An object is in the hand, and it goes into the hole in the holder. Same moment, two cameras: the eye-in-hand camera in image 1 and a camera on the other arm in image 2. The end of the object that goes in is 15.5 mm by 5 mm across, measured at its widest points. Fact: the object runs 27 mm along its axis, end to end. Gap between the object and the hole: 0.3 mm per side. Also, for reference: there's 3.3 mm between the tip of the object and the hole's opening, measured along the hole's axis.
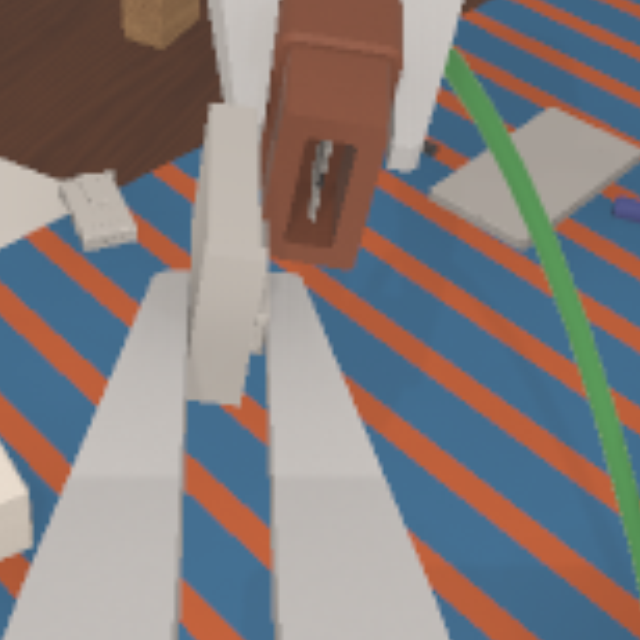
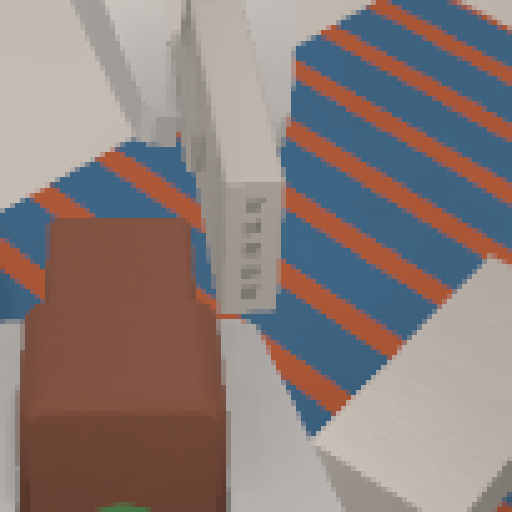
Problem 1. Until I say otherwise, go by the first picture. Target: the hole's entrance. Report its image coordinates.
(319, 195)
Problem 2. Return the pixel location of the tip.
(224, 164)
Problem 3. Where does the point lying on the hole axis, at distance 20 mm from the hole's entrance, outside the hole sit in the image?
(310, 332)
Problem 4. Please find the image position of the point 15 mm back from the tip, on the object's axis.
(223, 250)
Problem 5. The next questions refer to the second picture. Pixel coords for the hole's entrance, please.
(120, 327)
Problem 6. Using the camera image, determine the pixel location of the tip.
(251, 250)
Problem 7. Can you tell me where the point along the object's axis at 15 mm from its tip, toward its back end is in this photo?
(227, 132)
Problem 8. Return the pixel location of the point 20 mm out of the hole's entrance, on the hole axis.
(118, 192)
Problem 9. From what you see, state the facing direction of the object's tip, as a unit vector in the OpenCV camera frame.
[0.06, 0.62, -0.78]
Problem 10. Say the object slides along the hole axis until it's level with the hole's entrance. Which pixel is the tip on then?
(254, 274)
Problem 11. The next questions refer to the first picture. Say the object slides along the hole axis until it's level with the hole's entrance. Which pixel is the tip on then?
(227, 144)
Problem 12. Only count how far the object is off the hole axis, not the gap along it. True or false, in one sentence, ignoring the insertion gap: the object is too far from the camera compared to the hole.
False, it is not too far from the camera.
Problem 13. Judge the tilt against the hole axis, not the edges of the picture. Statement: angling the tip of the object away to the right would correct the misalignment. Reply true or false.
true
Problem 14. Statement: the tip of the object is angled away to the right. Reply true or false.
false
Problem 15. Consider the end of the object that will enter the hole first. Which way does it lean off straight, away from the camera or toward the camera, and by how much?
Away from the camera, 9°
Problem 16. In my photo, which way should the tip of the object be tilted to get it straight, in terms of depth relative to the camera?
Toward the camera
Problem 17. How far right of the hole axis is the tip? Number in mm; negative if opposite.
-10.6
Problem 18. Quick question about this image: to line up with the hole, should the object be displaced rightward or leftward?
It should be displaced rightward.
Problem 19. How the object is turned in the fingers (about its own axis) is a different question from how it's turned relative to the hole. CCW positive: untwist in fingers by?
+8°
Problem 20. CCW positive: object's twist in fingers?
-8°
